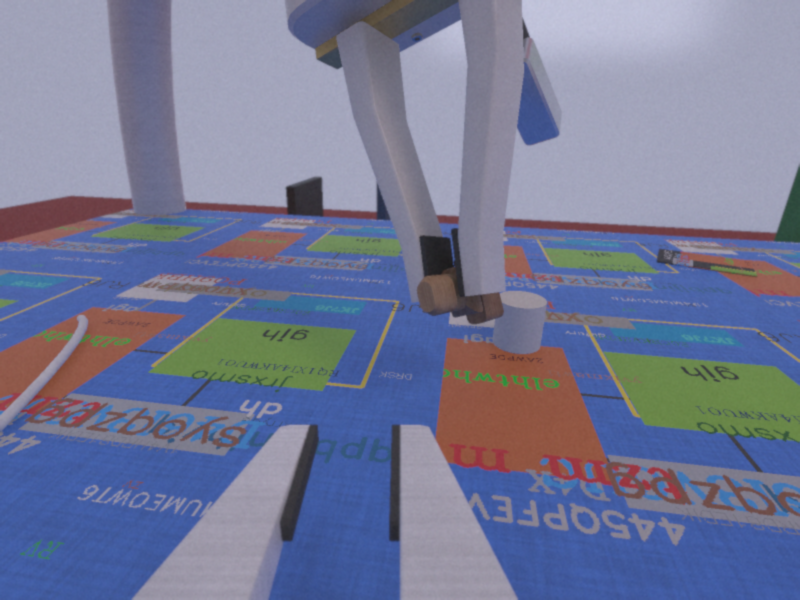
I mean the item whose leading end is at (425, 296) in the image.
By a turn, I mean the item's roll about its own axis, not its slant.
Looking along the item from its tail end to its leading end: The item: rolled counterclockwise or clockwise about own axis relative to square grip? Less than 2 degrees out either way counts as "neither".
clockwise
